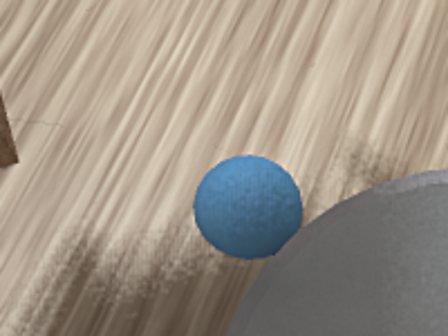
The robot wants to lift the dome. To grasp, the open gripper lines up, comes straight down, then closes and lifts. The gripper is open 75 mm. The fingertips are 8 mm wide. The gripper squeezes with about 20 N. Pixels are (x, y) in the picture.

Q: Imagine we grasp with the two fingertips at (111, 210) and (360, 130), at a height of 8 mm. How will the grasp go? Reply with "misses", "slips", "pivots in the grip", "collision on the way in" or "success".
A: slips
